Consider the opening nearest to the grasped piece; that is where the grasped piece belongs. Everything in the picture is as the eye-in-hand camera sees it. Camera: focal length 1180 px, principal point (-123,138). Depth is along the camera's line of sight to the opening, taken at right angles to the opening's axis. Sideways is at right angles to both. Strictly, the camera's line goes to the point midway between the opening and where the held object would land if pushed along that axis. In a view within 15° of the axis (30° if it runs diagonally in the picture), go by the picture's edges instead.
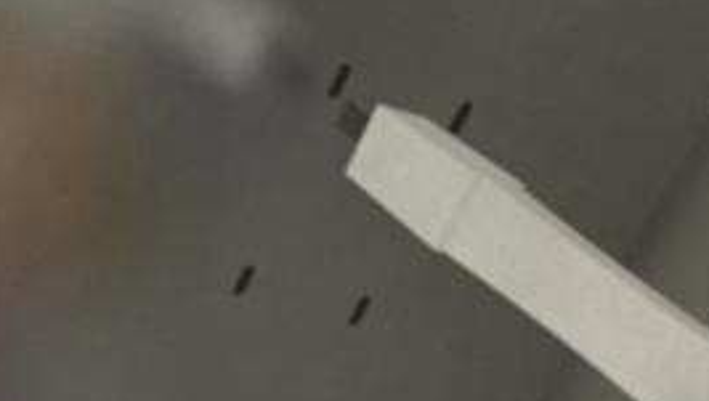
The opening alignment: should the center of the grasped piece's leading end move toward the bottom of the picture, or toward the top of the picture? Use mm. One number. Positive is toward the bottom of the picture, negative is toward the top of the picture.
-2.8

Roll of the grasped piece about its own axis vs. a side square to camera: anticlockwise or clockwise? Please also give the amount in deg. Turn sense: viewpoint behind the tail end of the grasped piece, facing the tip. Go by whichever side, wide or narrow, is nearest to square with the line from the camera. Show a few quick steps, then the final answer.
Across its tip, its midline runs from (337,129) to (351,99)
Square to the camera, that would run from (332,127) to (356,101)
So it's rolled about 19° anticlockwise
Answer: anticlockwise, 19°
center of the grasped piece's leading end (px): (344,114)
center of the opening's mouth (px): (339,81)
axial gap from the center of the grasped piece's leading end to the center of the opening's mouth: 5.4 mm
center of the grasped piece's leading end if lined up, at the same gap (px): (361,96)
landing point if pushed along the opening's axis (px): (323,98)
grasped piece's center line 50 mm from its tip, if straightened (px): (638,339)
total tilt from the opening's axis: 0°
